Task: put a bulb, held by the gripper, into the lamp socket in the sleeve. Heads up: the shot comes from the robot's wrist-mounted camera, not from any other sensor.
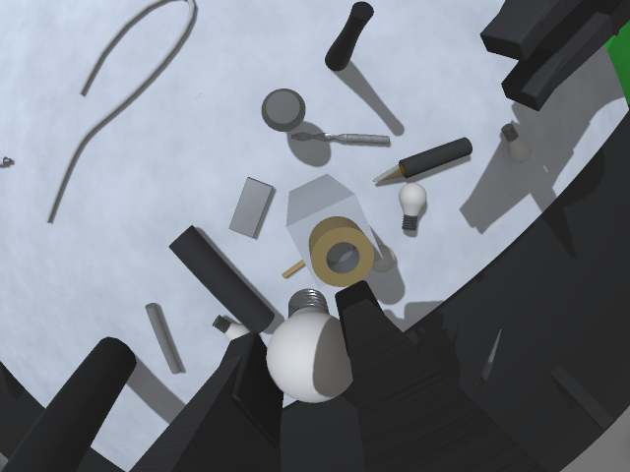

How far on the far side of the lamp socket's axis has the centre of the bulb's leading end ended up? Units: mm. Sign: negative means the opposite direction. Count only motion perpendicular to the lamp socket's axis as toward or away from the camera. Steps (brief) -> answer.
Leading end at (307, 304), lamp socket at (343, 258)
Gap along the axis ≈ 24.6 mm
Pushed straight in, it lands at (304, 277)
Its miss has a component of 8.7 px away from the camera
Scale that way ≈ 2.16 px/mm
Offset = 8.7 / 2.16 = 4.0 mm
Final answer: 4.0
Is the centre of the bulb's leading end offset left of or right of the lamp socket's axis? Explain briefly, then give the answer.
Leading end at (307, 304), lamp socket at (343, 258)
Gap along the axis ≈ 24.6 mm
Pushed straight in, it lands at (304, 277)
Its miss has a component of 41.8 px left
Scale that way ≈ 2.35 px/mm
Offset = 41.8 / 2.35 = 17.8 mm
Final answer: left
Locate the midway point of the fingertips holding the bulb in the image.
(308, 338)
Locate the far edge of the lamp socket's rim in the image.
(346, 273)
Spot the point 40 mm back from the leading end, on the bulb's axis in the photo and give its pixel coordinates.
(315, 382)
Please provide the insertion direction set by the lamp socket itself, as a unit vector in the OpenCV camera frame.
[-0.07, -0.28, 0.96]
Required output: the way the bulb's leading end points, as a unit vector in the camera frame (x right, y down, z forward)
[-0.07, -0.28, 0.96]
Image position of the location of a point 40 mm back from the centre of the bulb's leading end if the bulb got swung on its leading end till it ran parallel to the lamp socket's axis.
(315, 382)
